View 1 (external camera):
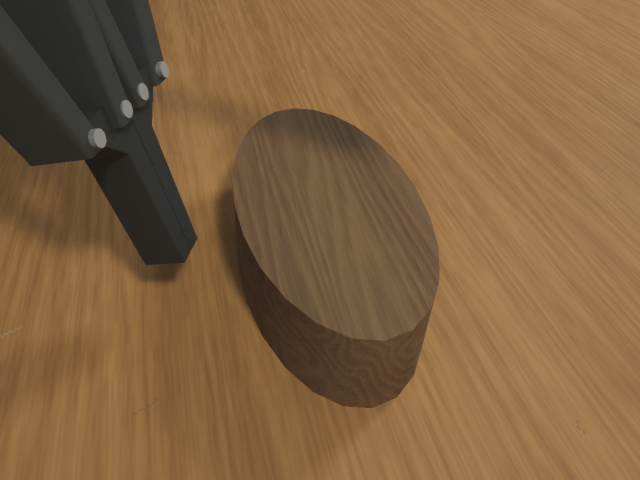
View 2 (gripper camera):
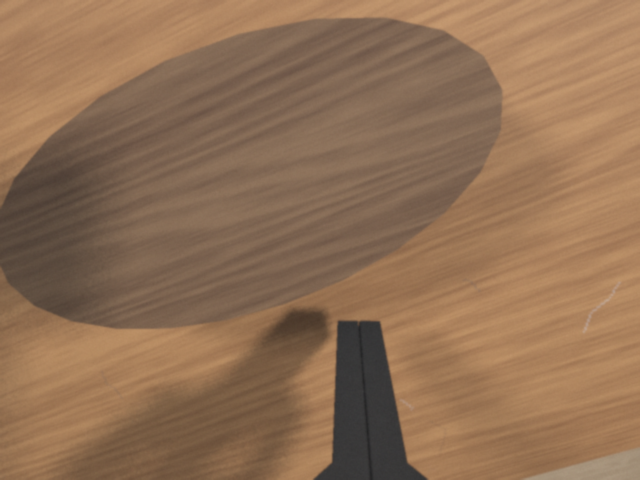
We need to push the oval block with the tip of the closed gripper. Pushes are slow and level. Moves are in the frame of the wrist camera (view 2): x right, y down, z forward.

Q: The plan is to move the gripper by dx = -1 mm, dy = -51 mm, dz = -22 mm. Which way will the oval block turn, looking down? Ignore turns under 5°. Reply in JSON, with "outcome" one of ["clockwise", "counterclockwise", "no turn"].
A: {"outcome": "counterclockwise"}

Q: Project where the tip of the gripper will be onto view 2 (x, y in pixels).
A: (360, 145)
